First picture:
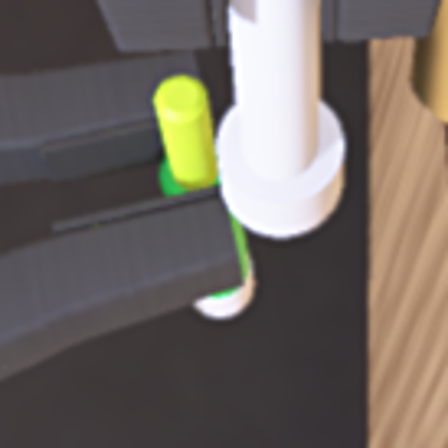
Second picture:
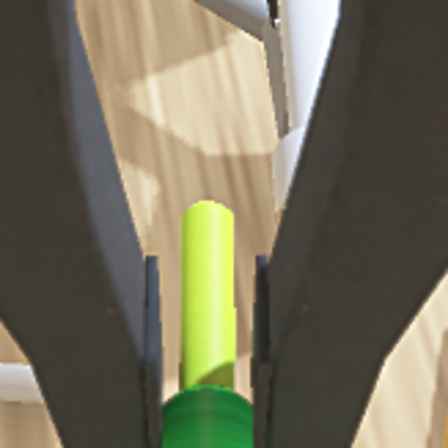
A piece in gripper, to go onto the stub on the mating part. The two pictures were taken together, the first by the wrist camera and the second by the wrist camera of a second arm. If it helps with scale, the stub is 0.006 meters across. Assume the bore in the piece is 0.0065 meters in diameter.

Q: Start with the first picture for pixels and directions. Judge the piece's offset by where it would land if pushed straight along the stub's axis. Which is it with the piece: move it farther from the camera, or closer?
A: Move it farther from the camera, 14.6 mm.
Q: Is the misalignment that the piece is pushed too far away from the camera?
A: No
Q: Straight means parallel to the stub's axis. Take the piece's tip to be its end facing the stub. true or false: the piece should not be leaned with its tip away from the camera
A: false
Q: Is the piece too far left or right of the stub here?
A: right
